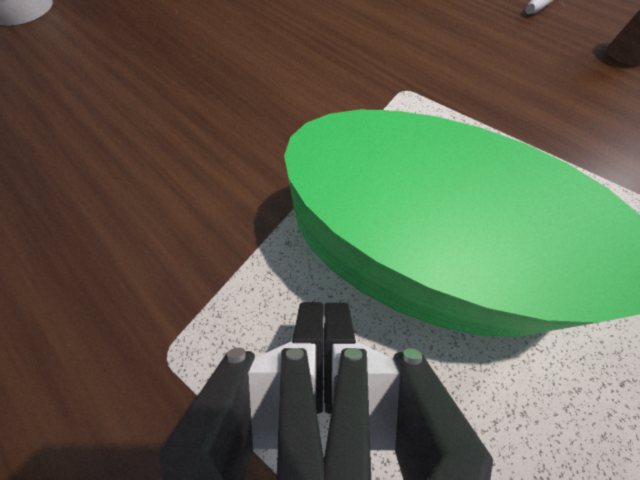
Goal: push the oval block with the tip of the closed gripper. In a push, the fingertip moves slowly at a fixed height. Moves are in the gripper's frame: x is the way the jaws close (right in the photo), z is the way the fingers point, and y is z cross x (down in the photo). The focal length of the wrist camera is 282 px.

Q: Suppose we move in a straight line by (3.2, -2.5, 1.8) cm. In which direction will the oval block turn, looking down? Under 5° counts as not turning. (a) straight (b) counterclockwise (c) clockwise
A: a
